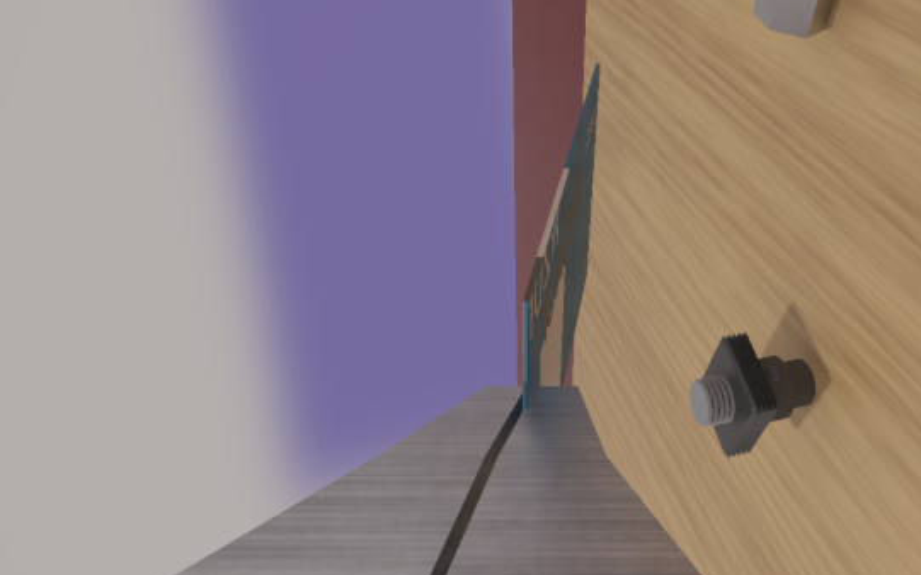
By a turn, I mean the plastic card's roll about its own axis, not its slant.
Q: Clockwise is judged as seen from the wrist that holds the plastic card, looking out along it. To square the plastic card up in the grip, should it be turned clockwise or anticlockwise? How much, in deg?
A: 8° anticlockwise
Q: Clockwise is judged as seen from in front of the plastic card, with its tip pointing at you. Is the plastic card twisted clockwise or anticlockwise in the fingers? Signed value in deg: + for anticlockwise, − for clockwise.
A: 8
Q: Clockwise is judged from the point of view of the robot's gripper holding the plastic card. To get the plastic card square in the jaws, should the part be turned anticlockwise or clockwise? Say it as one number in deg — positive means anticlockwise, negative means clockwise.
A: 8
